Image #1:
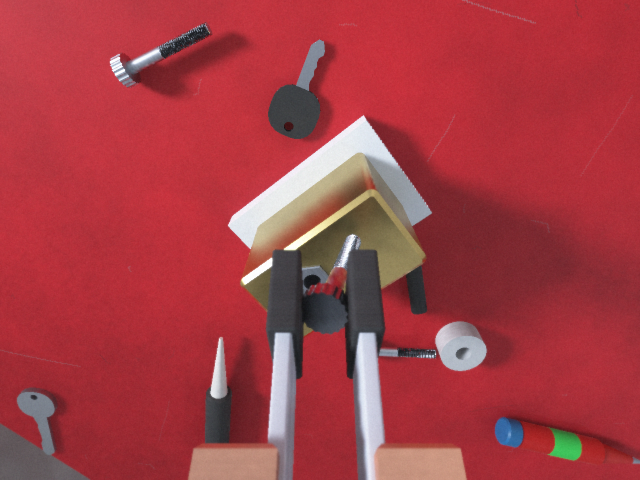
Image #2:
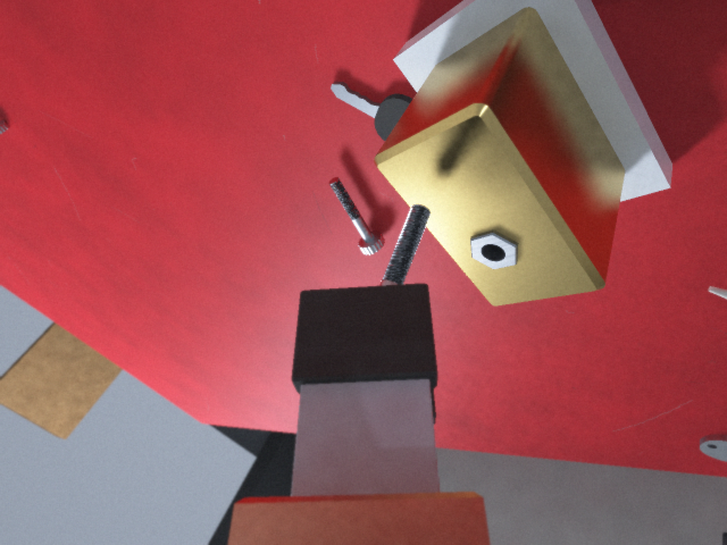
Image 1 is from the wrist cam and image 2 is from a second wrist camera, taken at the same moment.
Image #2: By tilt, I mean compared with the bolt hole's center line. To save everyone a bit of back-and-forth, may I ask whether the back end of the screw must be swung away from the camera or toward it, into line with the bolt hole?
Toward

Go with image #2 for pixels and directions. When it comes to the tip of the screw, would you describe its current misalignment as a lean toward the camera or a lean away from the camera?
Toward

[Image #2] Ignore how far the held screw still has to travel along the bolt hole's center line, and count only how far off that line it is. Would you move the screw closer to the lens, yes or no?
No

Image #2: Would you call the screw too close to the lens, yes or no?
Yes

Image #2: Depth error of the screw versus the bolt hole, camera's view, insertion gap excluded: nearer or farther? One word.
nearer

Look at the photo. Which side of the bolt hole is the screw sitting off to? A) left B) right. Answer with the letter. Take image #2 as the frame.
A

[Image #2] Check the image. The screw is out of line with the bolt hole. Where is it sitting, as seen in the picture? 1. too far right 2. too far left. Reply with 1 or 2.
2
